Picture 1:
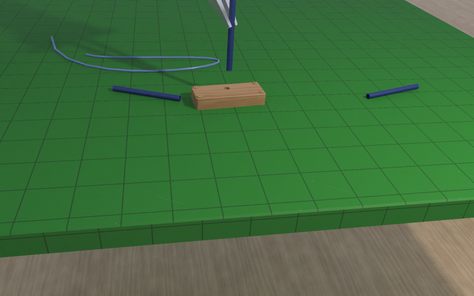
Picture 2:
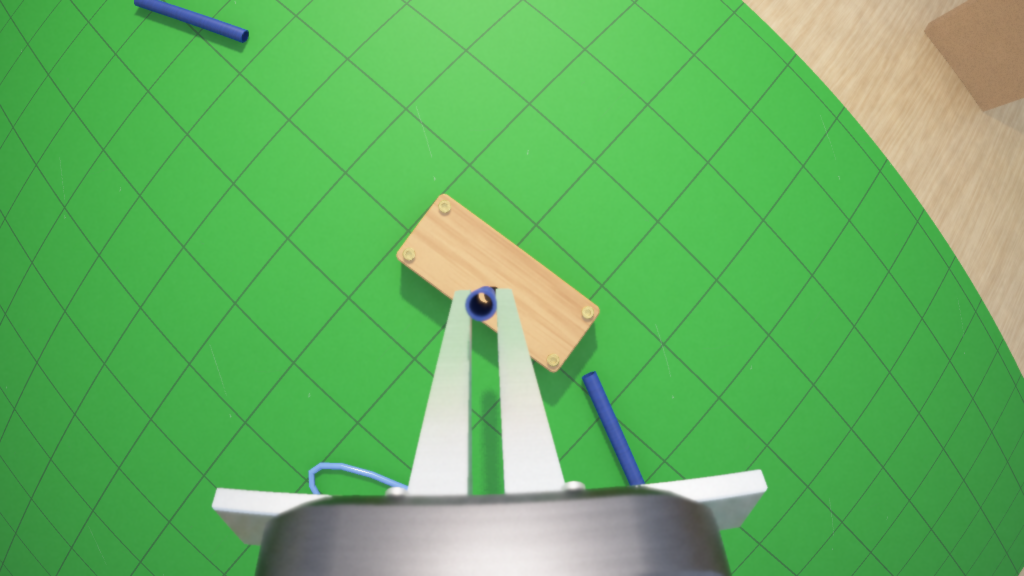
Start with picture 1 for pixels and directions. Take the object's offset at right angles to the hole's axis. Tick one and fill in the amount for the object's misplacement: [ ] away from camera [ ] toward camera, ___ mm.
Away from camera, 2.8 mm
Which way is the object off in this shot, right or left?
It's off to the right.
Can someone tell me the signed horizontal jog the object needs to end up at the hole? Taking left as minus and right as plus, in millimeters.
-2.4 mm
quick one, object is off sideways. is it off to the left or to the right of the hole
to the right
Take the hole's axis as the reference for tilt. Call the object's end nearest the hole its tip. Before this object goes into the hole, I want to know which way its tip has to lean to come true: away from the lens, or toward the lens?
Away from the lens
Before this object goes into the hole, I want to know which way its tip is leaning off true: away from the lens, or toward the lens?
Toward the lens
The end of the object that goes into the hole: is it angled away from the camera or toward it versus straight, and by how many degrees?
Toward the camera, 1.7°
